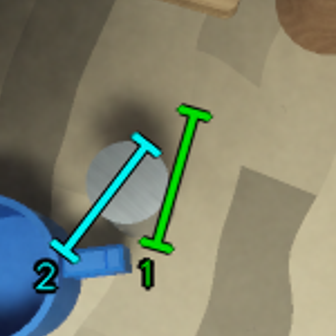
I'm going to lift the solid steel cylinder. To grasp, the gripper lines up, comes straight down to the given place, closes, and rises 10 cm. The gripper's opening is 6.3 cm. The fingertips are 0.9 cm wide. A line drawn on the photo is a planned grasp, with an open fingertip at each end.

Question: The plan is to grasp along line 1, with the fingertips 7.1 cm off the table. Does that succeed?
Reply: No
